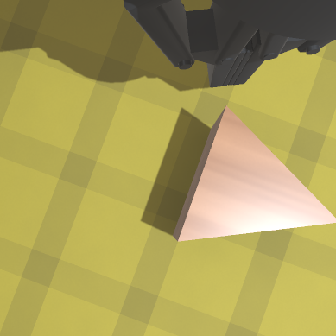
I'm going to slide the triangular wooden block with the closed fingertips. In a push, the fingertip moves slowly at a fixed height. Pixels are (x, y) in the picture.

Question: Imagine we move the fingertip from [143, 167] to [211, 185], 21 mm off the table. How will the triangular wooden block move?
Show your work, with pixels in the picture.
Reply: In the picture, it goes mostly right.
The center of mass is at [236, 192].
The push's line passes through the center of mass.
Pushing right, through the center of mass, slides it with almost no turn.
Answer: It slides along with almost no turn.
